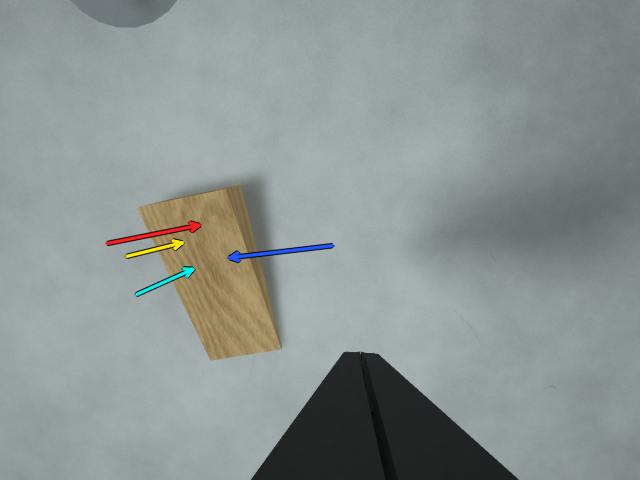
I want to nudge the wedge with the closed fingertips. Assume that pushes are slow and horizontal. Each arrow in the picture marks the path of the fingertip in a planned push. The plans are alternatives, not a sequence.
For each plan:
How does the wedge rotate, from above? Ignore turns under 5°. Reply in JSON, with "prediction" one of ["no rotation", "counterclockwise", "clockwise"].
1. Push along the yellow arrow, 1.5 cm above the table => {"prediction": "clockwise"}
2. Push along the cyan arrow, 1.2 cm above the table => {"prediction": "no rotation"}
